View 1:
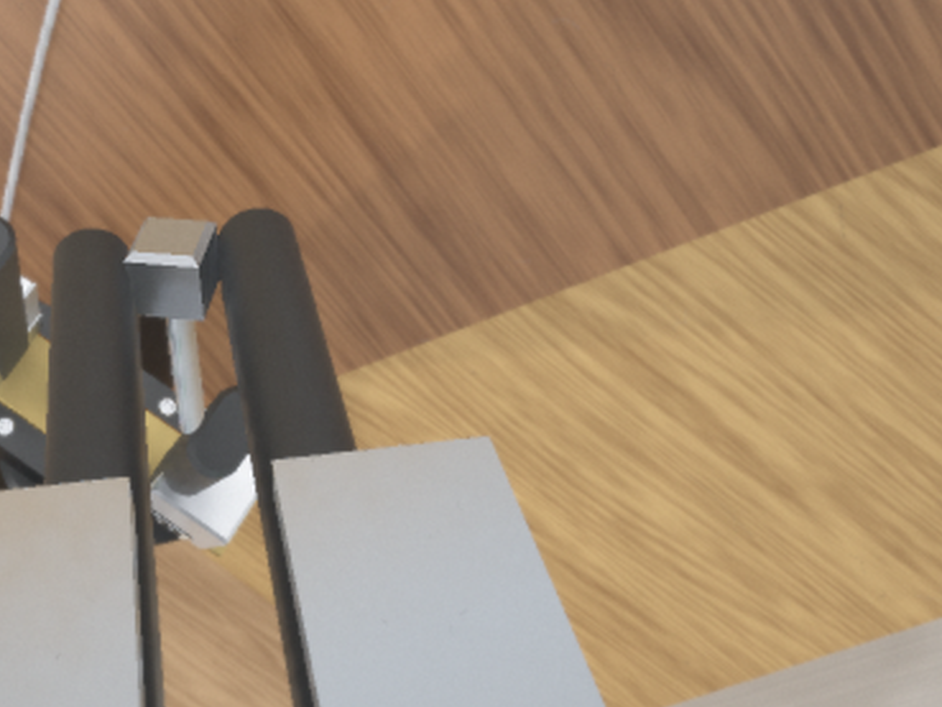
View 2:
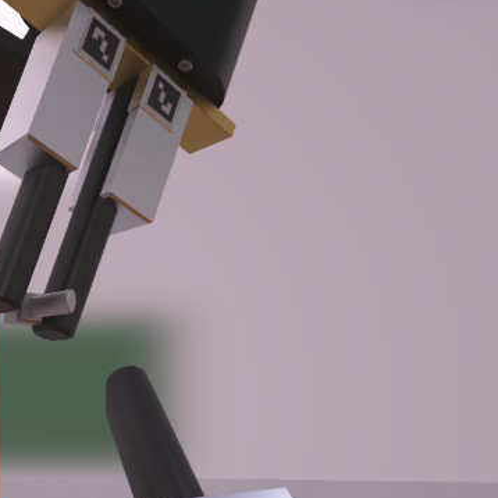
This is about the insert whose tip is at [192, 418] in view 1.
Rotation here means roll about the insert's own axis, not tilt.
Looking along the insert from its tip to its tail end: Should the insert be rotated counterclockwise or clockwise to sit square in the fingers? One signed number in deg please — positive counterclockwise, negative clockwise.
-19.1
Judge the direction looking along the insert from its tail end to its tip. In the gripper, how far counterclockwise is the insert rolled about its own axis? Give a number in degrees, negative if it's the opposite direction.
-19.1
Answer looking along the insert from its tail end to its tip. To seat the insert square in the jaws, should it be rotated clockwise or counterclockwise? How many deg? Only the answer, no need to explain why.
19.1° counterclockwise
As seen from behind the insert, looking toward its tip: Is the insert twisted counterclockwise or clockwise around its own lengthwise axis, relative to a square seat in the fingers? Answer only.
clockwise
